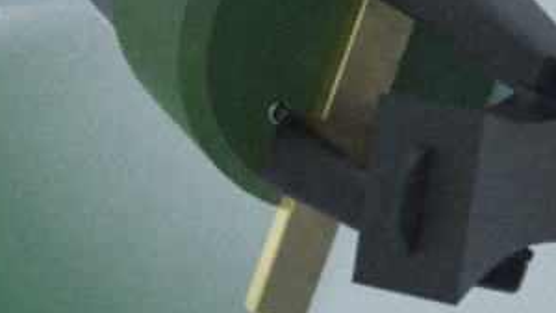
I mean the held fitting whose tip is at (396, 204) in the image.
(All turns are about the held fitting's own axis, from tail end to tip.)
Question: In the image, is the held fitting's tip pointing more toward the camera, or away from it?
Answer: Toward

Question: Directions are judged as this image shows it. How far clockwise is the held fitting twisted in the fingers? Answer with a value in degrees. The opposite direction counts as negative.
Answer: -12
